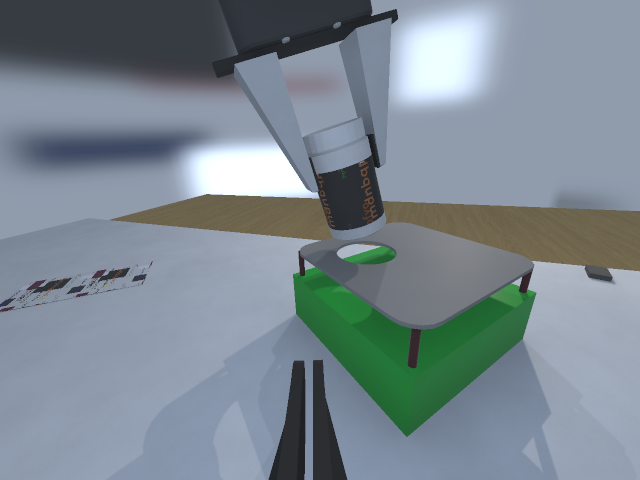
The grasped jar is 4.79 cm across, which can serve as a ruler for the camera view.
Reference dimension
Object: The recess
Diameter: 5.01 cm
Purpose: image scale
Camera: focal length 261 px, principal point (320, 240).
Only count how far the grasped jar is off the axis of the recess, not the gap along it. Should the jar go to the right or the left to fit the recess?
It should go to the right.

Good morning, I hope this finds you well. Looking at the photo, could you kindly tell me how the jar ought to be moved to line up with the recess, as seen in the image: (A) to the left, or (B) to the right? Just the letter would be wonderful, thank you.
B

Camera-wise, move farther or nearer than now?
Nearer

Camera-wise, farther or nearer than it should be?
Farther

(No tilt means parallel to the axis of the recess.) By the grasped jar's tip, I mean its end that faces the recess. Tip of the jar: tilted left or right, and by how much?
Right by 15°

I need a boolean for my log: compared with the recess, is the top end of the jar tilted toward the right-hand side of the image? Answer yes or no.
no

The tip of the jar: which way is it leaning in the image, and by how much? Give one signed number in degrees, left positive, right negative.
-15°

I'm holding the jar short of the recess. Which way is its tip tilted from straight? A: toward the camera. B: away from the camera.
B
